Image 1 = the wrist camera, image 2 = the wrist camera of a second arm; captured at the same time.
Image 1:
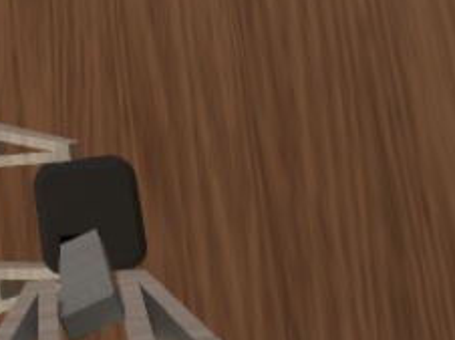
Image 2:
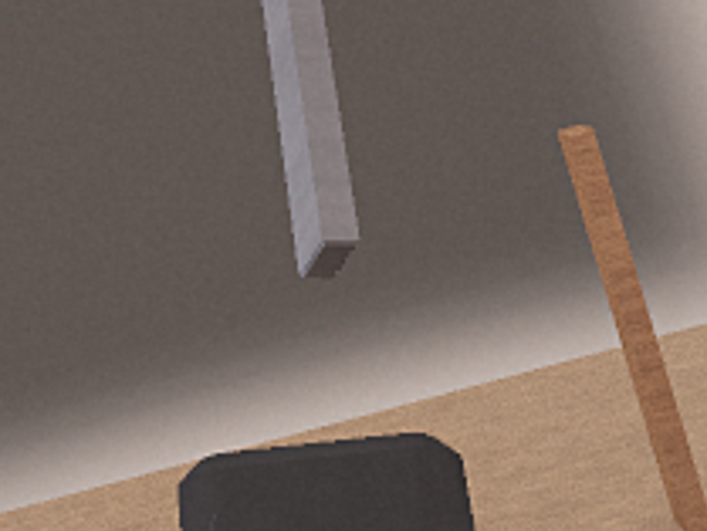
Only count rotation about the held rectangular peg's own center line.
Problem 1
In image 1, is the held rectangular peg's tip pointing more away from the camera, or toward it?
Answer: away
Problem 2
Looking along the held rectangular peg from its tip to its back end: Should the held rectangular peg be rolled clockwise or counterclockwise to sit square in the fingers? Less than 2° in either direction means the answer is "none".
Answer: counterclockwise
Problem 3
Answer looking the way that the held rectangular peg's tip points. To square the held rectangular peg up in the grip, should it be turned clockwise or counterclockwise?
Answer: clockwise
